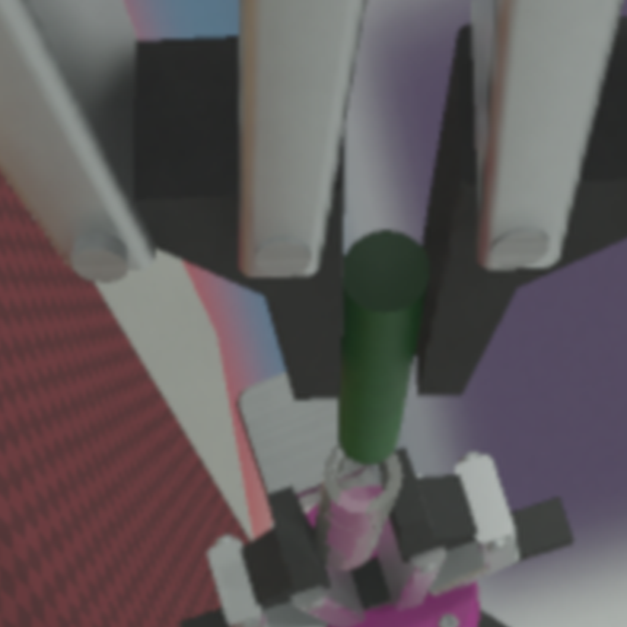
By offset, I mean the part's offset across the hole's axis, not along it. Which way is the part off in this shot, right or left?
It's off to the left.

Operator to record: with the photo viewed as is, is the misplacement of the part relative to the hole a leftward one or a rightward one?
Leftward

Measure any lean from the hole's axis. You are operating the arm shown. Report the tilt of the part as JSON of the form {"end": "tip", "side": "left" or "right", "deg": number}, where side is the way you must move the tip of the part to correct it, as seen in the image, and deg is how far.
{"end": "tip", "side": "left", "deg": 4}

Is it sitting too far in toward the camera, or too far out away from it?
Too far in toward the camera

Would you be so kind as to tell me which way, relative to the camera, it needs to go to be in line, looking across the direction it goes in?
Away from the camera

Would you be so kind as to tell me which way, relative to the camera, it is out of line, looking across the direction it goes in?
Toward the camera
